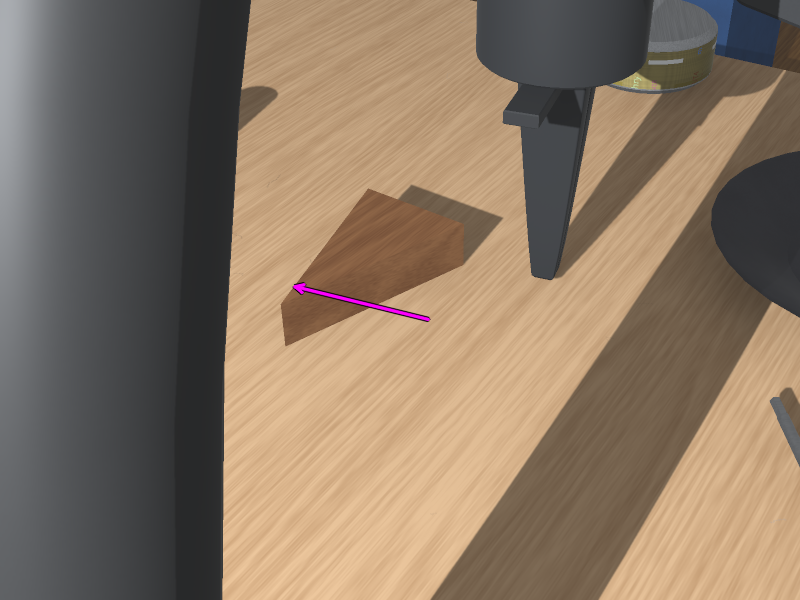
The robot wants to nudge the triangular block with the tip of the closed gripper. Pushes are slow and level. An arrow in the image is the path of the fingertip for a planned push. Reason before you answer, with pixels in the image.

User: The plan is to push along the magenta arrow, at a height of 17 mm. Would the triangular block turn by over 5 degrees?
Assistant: Center of mass: (374, 256)
Path: (428, 319) to (295, 286)
Looking along the push, its line passes 43 mm left of the center of mass.
Pushing on the left turns it clockwise.
Answer: Yes.
